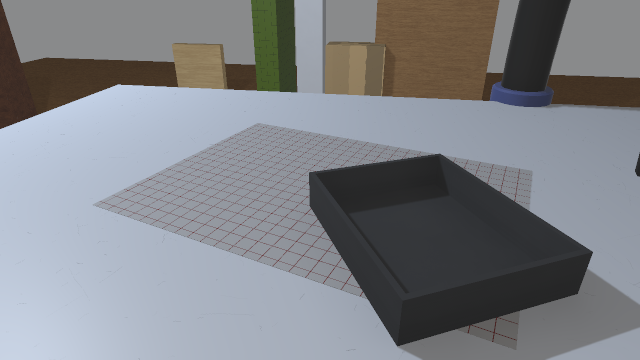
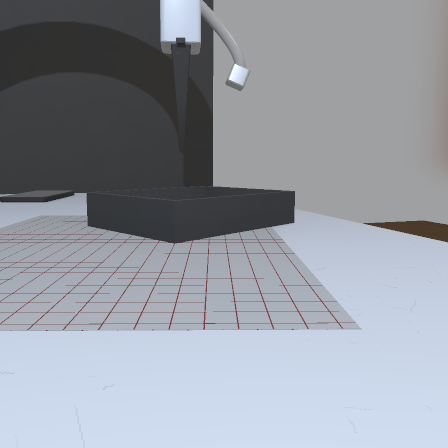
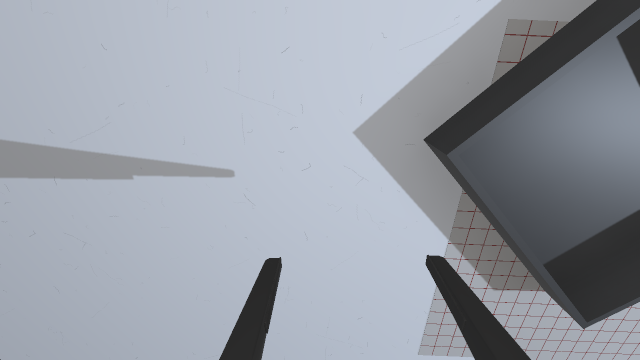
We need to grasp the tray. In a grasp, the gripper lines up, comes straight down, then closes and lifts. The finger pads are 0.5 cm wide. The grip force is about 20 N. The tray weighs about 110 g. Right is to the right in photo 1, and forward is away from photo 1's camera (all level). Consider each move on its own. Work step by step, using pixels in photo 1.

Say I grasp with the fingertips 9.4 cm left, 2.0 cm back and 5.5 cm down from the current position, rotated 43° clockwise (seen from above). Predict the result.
Open fingertips: (494, 257) and (575, 317)
Their height above the table: 1.7 cm
Way in: clear.
The fingers overlap it by 1.4 cm from their tips.
Width at the pads: 0.3 cm
Once gripped, the pads press on it head-on.
Weight: about 110 g
Center of mass: (423, 231), 8.0 cm horizontally from the middle of where it's gripped
The pads can hold that.
Answer: It's held firmly, and lifts cleanly.

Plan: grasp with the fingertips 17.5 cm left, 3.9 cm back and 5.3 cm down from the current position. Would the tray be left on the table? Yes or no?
Open fingertips: (346, 293) and (449, 323)
Their height above the table: 1.9 cm
Way in: clear.
The fingers overlap it by 1.3 cm from their tips.
They meet a corner or a slope.
That's too steep for friction to hold.
Answer: Yes
